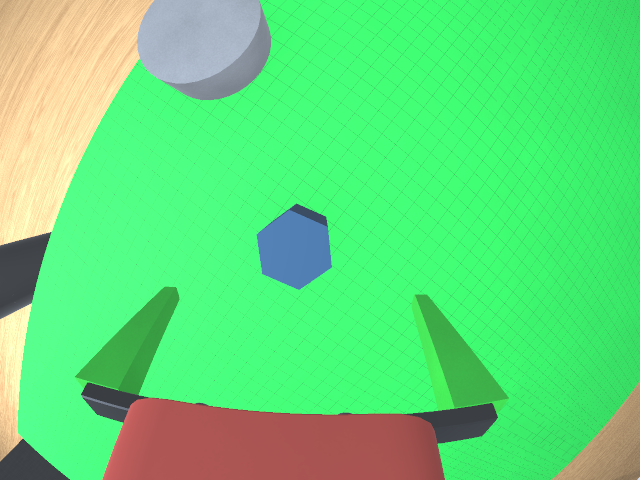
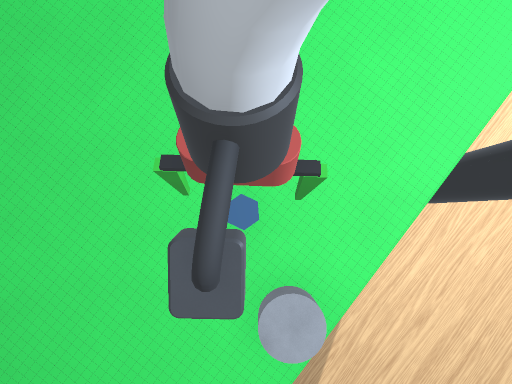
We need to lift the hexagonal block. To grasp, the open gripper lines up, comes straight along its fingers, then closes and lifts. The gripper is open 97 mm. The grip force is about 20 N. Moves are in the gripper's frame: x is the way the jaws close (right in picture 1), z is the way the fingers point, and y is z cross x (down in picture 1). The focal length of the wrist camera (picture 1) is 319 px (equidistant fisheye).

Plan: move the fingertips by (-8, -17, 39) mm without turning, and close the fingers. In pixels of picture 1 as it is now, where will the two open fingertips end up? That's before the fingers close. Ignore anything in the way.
(185, 215) and (383, 218)

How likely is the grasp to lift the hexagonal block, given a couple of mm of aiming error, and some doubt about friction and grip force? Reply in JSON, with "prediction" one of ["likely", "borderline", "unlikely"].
{"prediction": "borderline"}

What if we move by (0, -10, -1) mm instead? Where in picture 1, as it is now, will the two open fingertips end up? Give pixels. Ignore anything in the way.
(171, 274) and (418, 281)

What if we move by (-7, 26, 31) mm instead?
(196, 292) and (377, 298)

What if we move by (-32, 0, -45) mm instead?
(67, 361) and (337, 399)

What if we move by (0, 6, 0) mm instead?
(181, 303) and (409, 311)

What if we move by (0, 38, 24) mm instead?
(210, 318) and (388, 324)

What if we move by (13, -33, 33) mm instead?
(217, 188) and (435, 194)

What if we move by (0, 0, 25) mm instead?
(196, 259) and (400, 264)

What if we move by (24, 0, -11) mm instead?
(225, 315) and (474, 316)
